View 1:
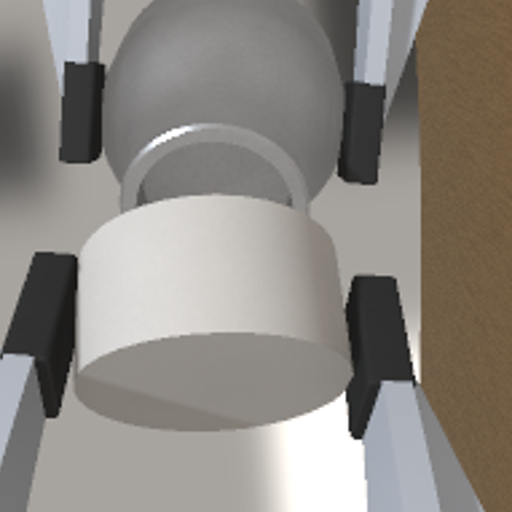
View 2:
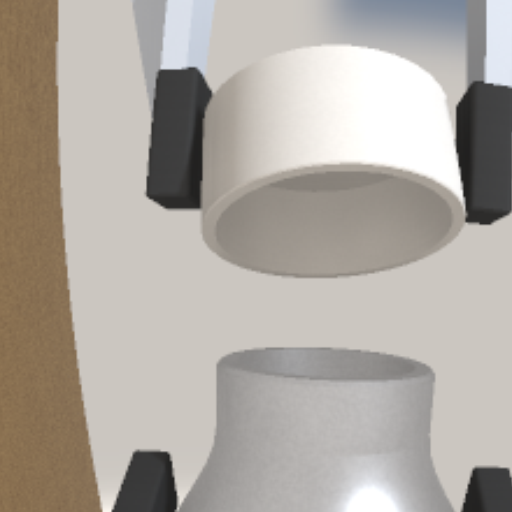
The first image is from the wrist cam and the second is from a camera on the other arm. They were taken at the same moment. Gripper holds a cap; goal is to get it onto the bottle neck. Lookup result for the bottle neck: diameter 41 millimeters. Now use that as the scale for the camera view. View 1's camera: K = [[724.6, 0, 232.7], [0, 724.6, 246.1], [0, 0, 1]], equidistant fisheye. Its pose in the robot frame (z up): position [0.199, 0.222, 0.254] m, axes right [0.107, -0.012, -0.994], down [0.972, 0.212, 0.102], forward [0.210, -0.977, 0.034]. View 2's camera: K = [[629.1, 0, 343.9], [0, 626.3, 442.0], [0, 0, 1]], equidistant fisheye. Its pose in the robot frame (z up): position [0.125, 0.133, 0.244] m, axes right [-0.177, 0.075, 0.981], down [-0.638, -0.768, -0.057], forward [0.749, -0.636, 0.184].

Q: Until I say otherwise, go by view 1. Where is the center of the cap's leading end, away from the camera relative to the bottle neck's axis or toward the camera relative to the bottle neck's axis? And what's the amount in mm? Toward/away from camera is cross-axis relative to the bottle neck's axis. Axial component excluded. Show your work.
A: View 1: leading end at (207, 268), bottle neck at (214, 211)
View 2: leading end at (334, 231), bottle neck at (326, 361)
Let g be the gap along the axis, d the offset away from view 1's camera, and s the offset to the right in view 1
s ≈ -0.2 mm
In view 1 it looks 10.5 mm out along the axis: 0.55 g + 0.84 d = 10.5
In view 2 it looks 23.6 mm out along the axis: 0.99 g + 0.15 d = 23.6
Solving: g = 24.4 mm, d = -3.5 mm
Answer: 3.5 mm toward
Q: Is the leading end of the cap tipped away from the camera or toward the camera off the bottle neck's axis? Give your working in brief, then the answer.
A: If it were straight, the cap would be seen about 38° from end-on
It's seen about 60° from end-on
Its rear end leans 60 - 38 = 22° away from the camera, so its leading end points toward the camera
Answer: Toward
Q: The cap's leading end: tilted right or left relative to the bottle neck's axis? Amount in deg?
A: 7° left
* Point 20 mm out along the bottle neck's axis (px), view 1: (208, 268)
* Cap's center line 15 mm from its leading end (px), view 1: (211, 343)
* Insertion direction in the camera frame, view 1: [0.03, -0.58, 0.81]
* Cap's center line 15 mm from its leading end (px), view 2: (329, 161)
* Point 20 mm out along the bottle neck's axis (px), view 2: (332, 255)
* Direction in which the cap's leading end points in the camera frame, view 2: [0.07, 0.99, -0.11]
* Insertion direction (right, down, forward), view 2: [-0.06, 0.96, 0.28]
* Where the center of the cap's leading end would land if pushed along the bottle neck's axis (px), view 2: (327, 364)
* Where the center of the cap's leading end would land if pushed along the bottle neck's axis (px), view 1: (214, 198)
